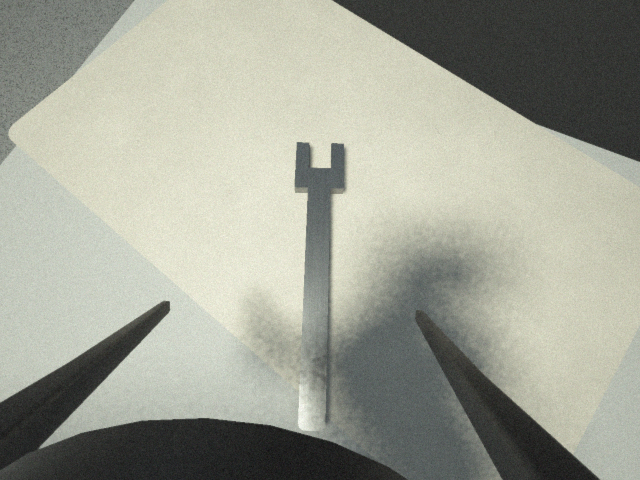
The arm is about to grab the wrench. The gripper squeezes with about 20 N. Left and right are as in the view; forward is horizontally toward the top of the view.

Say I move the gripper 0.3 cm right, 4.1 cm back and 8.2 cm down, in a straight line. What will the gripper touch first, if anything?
The table

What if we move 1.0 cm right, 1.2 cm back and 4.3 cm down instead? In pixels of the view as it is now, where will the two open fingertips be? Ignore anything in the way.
[220, 341] and [414, 348]

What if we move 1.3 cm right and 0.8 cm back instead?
[201, 325] and [450, 334]

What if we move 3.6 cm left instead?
[77, 305] and [323, 314]

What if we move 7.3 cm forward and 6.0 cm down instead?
[222, 198] and [380, 203]

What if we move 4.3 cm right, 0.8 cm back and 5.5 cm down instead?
[288, 334] and [470, 341]

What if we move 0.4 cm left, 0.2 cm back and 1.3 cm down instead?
[172, 314] and [399, 322]

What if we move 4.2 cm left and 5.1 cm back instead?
[32, 451] and [308, 461]
